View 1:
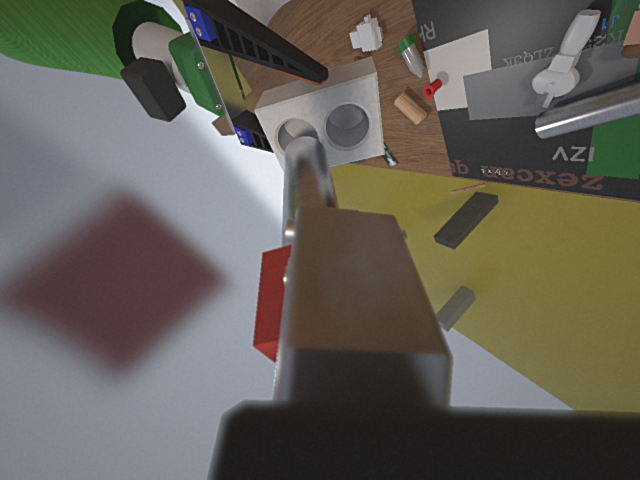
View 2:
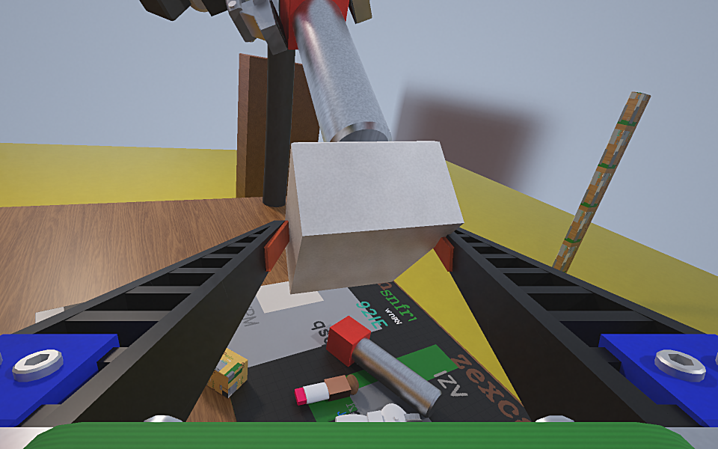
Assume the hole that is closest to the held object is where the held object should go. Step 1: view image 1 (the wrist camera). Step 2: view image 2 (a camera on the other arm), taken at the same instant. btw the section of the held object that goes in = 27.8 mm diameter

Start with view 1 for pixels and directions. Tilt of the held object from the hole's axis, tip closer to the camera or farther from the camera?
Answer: farther

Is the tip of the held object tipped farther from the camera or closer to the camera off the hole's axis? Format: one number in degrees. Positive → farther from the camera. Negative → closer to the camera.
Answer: 7

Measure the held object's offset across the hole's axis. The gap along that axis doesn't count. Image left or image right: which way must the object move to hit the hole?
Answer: Image left

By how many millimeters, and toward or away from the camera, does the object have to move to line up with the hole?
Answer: 2.1 mm toward the camera.

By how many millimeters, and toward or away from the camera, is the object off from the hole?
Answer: 2.1 mm away from the camera.

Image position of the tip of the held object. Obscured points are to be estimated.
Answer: (305, 156)

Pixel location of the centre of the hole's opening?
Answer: (297, 141)

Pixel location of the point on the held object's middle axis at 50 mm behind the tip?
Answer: (310, 201)

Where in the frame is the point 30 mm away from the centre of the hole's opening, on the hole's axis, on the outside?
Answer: (292, 166)

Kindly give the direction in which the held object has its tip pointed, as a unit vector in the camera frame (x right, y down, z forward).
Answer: [-0.09, -0.71, 0.70]

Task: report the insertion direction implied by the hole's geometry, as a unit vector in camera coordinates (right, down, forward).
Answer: [0.05, -0.77, 0.64]

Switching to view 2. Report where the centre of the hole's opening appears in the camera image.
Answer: (356, 171)

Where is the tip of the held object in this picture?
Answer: (360, 150)

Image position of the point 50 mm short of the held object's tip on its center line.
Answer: (334, 73)

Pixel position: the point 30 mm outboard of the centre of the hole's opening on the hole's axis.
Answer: (344, 108)

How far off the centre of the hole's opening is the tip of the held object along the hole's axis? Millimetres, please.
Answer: 12.5 mm

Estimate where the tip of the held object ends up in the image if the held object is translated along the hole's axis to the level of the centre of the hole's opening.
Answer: (366, 177)

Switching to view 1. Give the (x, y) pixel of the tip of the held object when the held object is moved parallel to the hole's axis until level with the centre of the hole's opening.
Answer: (307, 146)

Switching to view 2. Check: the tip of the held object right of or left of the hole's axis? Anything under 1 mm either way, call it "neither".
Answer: right

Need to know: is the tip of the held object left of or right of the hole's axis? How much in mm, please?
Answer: right, 3.2 mm

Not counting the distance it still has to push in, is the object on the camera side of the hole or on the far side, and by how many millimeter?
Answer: On the far side, 6.3 mm.

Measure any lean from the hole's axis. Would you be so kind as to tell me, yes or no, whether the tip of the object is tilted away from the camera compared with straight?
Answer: No

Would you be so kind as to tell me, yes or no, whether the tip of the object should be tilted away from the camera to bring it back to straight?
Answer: Yes
